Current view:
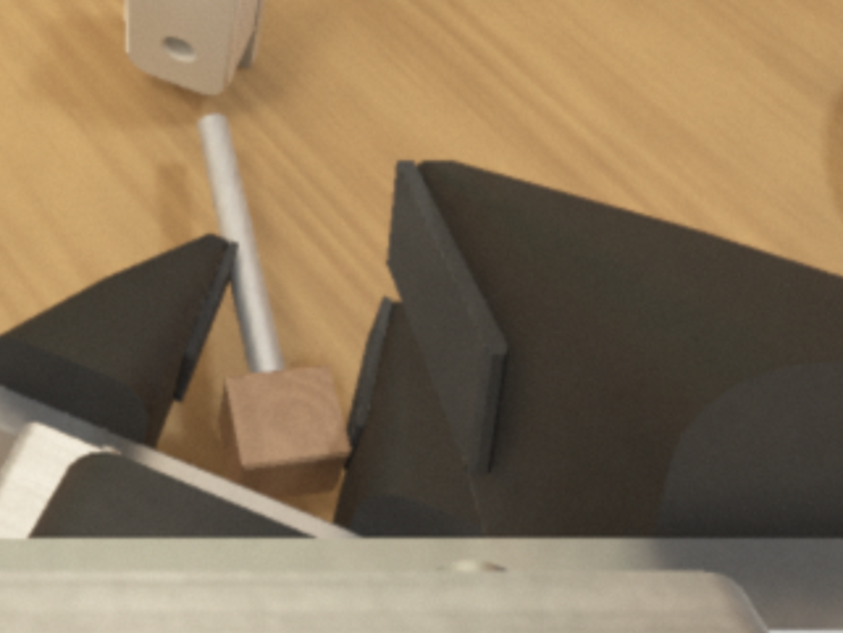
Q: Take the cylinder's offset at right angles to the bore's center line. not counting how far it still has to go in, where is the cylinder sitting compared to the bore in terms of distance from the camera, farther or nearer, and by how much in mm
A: farther, 3.6 mm
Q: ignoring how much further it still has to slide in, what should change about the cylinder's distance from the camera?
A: make it closer
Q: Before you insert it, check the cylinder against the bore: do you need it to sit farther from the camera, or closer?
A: Closer
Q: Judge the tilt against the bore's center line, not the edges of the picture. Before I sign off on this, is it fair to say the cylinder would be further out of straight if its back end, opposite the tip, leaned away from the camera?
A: No
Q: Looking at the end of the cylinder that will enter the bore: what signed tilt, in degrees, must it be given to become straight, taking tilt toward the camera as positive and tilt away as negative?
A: 14°
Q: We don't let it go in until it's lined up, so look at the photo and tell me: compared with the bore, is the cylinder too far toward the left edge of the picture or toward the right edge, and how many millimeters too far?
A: Toward the right edge, 11.4 mm
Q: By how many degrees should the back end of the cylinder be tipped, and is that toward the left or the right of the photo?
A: 29°, toward the left.
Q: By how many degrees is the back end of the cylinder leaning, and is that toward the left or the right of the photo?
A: 29°, toward the right.
